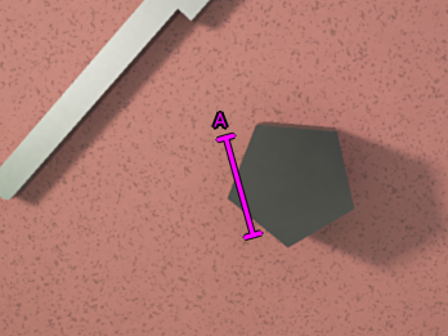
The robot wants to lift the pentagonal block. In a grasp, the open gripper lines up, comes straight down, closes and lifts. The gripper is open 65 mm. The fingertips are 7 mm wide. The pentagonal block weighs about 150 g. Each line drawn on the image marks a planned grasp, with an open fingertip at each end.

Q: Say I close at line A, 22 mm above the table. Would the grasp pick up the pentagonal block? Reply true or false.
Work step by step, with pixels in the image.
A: Open fingertips: (225, 137) and (252, 235)
Way in: clear.
The fingers overlap it by 21 mm from their tips.
They only catch its edge, so the first finger pushes it aside.
Answer: false
